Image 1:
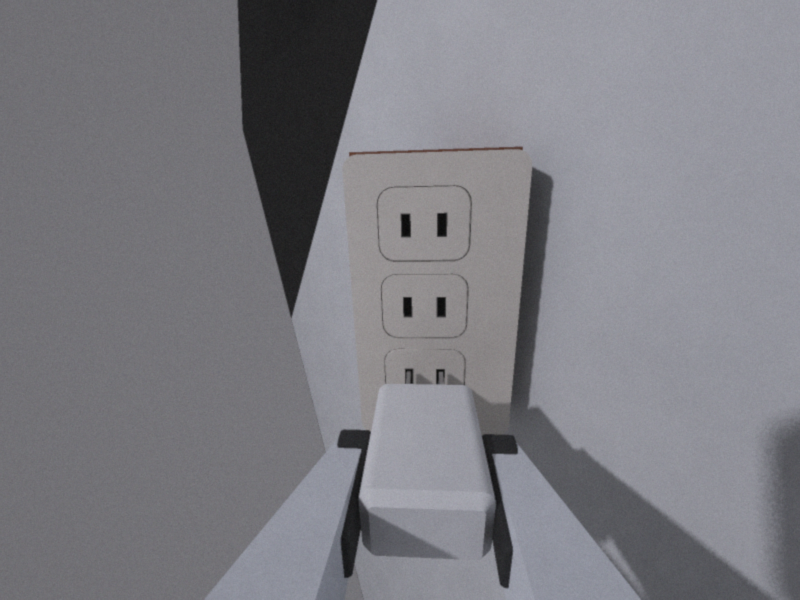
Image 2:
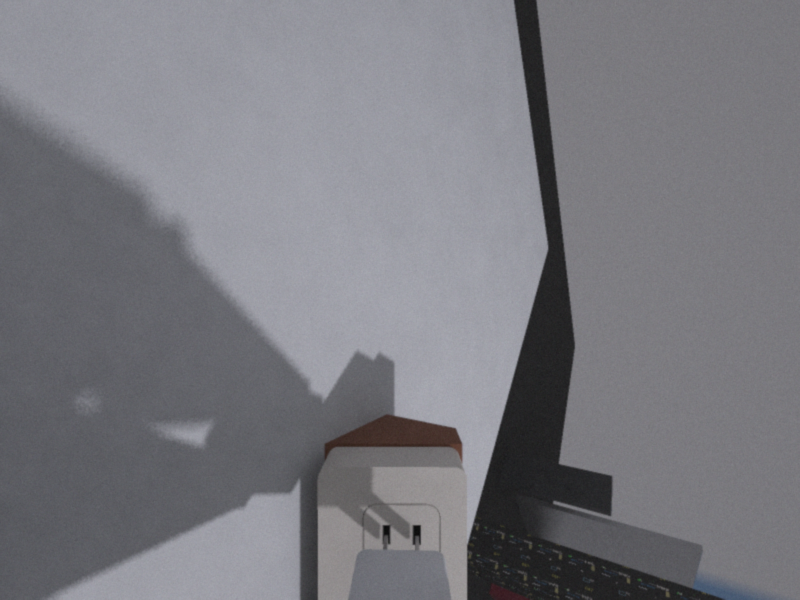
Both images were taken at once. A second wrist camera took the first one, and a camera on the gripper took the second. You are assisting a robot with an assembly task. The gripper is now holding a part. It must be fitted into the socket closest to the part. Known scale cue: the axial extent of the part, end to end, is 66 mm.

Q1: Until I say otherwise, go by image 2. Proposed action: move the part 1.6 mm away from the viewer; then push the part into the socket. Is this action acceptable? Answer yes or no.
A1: No. That move goes the wrong way. Shift the part 1.6 mm toward the viewer. Then push it straight in.
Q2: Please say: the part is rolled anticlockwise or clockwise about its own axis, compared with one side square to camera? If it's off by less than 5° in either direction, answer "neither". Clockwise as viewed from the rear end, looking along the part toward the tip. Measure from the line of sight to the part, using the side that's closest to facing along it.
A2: neither
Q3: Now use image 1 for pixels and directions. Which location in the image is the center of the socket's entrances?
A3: (424, 377)
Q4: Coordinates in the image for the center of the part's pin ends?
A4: (424, 377)
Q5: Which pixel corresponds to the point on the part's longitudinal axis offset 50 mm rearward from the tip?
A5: (425, 479)
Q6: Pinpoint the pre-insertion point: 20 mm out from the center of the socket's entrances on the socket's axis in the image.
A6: (424, 408)
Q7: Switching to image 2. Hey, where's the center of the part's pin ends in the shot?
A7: (401, 542)
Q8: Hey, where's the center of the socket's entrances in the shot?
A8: (401, 534)
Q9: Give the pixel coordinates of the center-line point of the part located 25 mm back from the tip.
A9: (400, 590)
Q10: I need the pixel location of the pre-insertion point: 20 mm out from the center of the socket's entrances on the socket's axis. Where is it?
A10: (401, 570)
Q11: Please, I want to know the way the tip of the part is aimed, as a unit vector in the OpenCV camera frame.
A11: [0.02, 0.01, 1.00]
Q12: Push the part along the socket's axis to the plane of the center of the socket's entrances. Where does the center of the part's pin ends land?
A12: (401, 538)
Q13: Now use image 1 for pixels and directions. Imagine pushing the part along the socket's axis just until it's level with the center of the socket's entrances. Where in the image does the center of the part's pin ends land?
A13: (424, 374)
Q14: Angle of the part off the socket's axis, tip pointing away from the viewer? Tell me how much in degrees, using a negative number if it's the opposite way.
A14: -1
